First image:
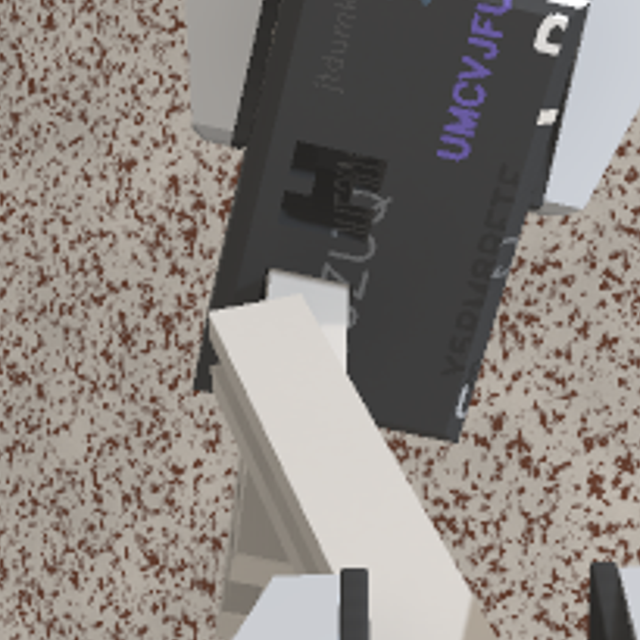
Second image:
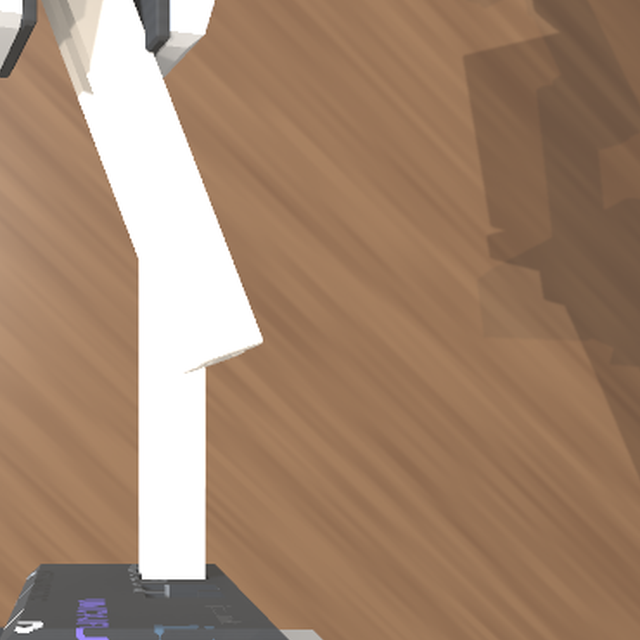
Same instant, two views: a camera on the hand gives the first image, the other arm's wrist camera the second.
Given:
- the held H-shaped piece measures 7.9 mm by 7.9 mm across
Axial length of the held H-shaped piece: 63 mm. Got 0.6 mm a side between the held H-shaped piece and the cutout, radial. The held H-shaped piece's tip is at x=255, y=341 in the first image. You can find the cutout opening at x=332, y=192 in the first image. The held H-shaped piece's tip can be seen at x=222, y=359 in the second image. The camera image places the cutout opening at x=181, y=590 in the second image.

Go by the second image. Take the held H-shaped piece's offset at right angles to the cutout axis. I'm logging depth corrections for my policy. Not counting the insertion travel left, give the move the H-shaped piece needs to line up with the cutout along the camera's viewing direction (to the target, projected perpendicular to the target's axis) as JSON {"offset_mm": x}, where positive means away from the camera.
{"offset_mm": -3.4}
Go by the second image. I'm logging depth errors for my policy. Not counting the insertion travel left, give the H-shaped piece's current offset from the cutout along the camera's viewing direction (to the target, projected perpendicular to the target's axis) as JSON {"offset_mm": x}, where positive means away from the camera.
{"offset_mm": 3.4}
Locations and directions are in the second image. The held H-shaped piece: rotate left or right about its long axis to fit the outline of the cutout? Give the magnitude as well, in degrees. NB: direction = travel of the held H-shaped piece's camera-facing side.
15° left
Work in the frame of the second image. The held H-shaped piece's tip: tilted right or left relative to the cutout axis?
right
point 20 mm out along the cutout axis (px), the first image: x=327, y=285
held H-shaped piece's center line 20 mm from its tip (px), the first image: x=331, y=489
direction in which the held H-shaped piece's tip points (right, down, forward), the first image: [-0.35, -0.45, 0.82]
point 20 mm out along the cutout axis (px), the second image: x=181, y=417
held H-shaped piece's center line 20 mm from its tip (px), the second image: x=163, y=204
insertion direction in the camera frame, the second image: [0.00, 1.00, -0.04]
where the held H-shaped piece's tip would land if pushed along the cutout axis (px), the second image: x=223, y=587
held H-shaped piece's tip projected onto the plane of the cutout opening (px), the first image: x=273, y=207
